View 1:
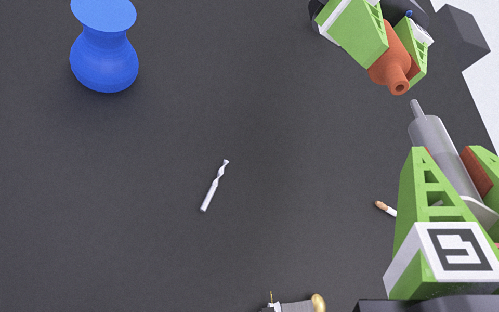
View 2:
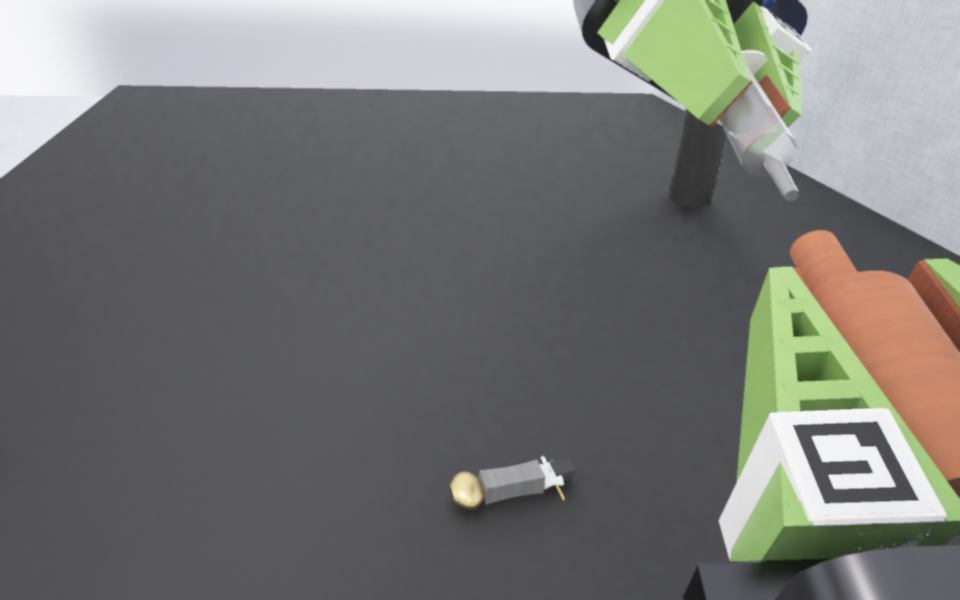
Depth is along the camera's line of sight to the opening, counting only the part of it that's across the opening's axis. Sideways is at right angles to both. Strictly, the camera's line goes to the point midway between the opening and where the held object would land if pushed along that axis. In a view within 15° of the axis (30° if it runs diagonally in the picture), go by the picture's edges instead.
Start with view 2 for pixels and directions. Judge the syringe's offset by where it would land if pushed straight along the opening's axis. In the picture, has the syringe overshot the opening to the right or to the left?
It has overshot to the right.

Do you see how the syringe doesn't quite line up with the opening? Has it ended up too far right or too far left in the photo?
It's ended up too far right.

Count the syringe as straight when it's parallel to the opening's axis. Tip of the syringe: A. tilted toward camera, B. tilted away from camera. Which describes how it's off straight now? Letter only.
A

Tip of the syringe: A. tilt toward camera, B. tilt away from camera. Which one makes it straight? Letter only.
B

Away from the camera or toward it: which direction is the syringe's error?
Toward the camera.

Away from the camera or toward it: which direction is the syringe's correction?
Away from the camera.

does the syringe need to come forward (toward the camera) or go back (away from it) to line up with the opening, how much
back, 2 mm
